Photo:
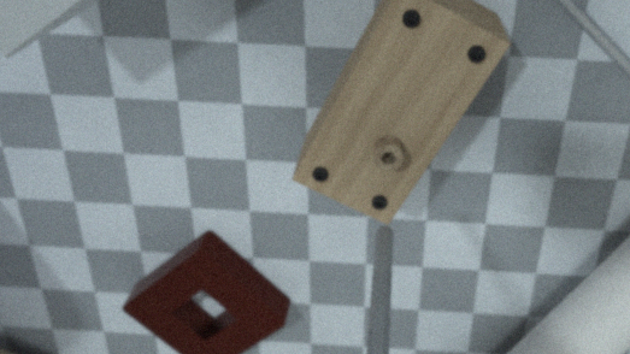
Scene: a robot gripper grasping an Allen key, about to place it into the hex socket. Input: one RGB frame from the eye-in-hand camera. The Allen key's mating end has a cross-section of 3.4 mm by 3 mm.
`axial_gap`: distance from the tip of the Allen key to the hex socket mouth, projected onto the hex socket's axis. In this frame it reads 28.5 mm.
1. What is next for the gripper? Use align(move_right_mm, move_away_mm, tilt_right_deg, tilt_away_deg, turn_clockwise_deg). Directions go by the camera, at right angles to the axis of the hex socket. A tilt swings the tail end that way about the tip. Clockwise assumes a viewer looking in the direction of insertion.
align(-0.1, 0.1, 0, 0, 0)

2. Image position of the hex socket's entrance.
(388, 159)

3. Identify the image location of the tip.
(384, 231)

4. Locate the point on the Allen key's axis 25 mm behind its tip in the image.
(379, 325)

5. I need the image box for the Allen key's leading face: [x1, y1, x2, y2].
[376, 224, 392, 237]

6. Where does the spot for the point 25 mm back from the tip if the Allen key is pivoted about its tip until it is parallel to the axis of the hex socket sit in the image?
(379, 325)

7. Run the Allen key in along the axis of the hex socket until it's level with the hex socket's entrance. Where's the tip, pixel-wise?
(389, 158)
